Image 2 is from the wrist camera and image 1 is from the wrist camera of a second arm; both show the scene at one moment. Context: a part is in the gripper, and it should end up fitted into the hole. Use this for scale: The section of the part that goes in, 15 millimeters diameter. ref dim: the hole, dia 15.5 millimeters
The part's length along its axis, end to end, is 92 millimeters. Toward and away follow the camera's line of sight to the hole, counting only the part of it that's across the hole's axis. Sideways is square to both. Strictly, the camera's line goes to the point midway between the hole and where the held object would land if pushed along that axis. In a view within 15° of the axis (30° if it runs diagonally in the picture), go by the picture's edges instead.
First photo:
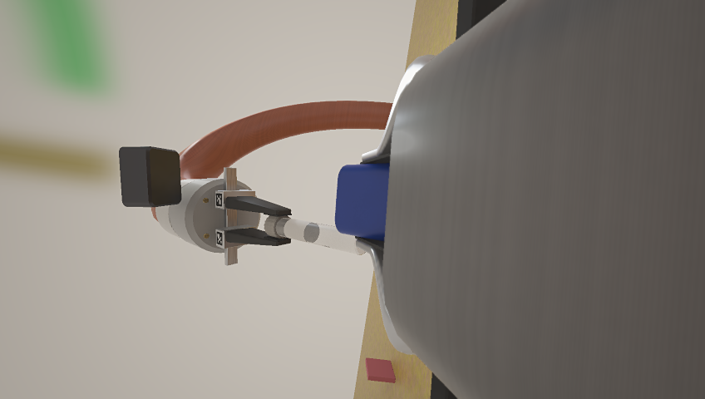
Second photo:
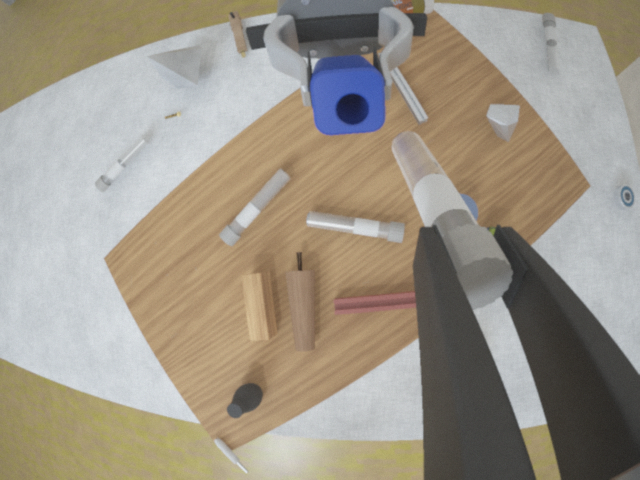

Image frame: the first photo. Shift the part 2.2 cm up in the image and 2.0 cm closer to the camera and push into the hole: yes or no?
Yes. It's already straight, so go ahead.
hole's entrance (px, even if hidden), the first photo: (359, 203)
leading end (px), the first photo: (363, 243)
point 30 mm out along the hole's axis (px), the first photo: (319, 199)
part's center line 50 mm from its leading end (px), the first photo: (308, 231)
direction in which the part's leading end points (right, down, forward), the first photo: [0.78, 0.05, -0.63]
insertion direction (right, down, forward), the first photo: [0.78, 0.05, -0.63]
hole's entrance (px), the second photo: (352, 109)
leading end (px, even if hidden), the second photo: (406, 145)
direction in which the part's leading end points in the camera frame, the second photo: [0.01, -0.60, 0.80]
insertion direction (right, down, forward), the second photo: [0.01, -0.60, 0.80]
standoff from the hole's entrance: 0.8 cm
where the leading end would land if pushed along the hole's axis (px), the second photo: (403, 139)
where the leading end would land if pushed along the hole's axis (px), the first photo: (373, 245)
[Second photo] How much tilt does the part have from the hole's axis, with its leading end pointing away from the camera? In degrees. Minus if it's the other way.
0
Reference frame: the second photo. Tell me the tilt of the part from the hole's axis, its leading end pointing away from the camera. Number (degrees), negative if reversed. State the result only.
0
